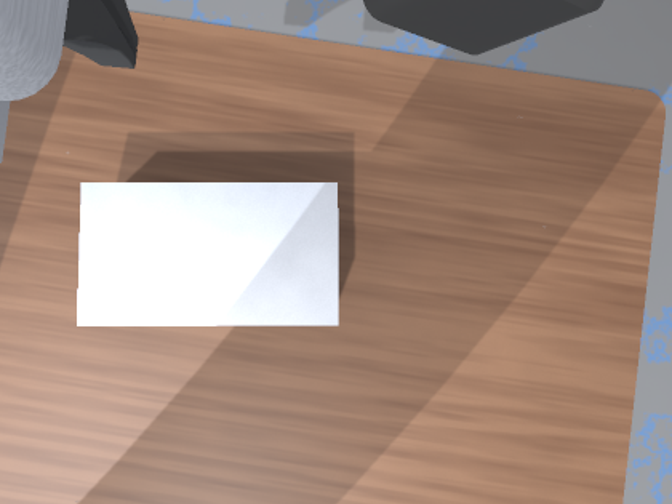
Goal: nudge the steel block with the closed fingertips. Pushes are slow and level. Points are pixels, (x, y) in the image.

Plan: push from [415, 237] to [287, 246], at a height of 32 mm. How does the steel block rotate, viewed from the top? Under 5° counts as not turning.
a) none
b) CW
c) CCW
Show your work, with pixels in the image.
In the image, it goes mostly left.
The center of mass is at [216, 253]. Projected to the push's height, it's at [211, 253].
The push's line passes through the center of mass.
Pushing left, through the center of mass, slides it with almost no turn.
Answer: a
